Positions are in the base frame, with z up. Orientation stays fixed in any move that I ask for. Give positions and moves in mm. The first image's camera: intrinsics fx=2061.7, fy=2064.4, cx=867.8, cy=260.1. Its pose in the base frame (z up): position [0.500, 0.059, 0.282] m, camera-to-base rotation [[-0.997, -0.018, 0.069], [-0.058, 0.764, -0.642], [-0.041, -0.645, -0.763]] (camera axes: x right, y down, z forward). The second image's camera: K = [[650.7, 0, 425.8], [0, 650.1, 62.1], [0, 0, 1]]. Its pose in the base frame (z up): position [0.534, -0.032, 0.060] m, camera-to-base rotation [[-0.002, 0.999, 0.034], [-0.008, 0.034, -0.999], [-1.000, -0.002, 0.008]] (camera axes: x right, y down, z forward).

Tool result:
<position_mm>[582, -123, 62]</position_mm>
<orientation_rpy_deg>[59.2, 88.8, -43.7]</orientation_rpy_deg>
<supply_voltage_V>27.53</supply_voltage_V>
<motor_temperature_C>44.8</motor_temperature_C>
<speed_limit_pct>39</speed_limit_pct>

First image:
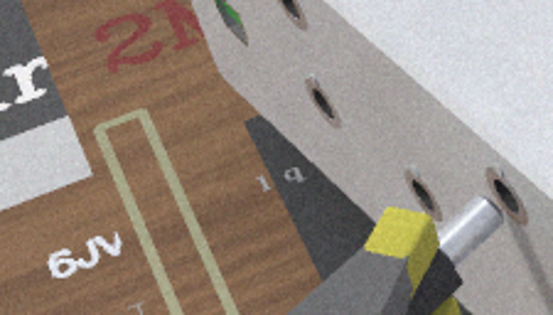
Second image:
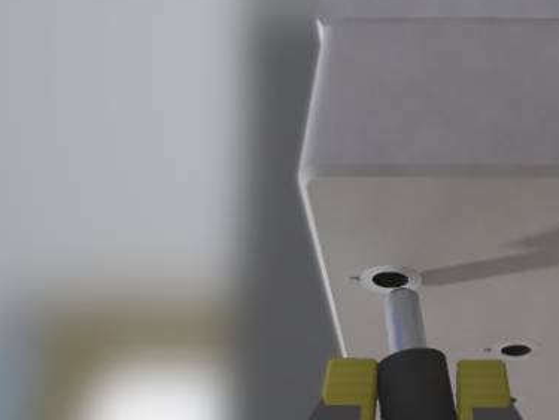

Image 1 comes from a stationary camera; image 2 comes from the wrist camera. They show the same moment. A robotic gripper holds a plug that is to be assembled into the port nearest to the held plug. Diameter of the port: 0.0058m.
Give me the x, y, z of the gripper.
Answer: [582, -123, 62]

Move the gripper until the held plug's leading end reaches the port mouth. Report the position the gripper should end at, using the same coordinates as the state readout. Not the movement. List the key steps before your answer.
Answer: Now at [582, -123, 62]
Move by [-2, 0, 2]
x: 582 - 2 = 580
y: -123 + 0 = -123
z: 62 + 2 = 64
Answer: [580, -123, 64]
